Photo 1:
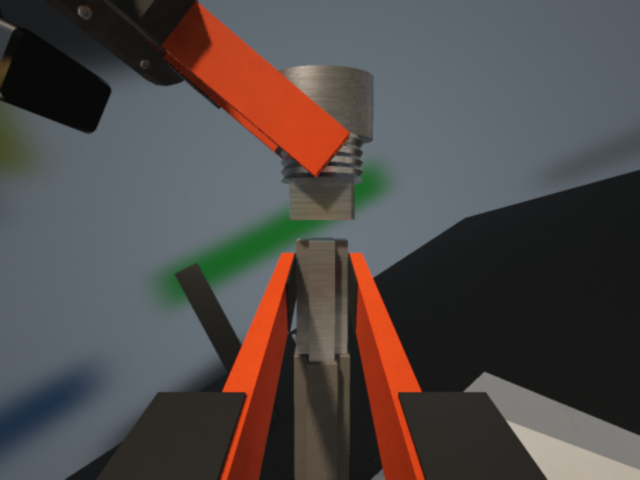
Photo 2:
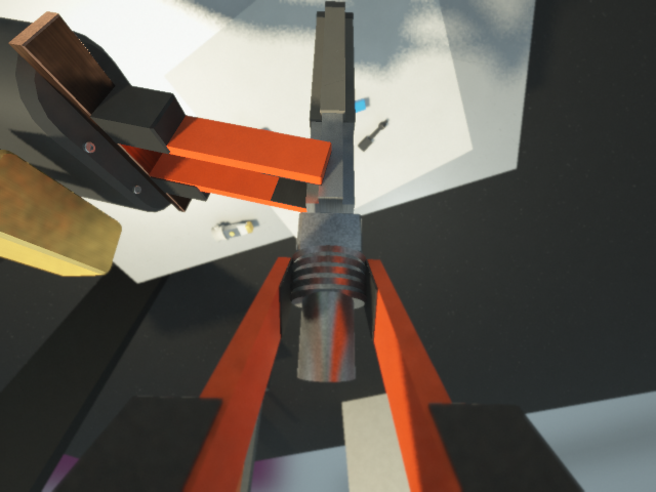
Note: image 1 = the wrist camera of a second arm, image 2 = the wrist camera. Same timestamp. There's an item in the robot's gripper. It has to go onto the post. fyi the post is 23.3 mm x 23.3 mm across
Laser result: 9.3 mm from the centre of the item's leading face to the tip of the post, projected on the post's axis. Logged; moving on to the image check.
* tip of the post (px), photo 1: [321, 239]
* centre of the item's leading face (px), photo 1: [321, 219]
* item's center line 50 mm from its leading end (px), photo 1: [321, 109]
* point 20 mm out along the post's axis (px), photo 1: [321, 196]
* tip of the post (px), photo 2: [330, 209]
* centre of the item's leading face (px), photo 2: [329, 226]
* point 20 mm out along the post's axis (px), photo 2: [329, 247]
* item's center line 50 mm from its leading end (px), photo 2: [327, 338]
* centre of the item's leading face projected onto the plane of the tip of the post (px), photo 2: [330, 209]
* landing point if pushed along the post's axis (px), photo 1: [321, 239]
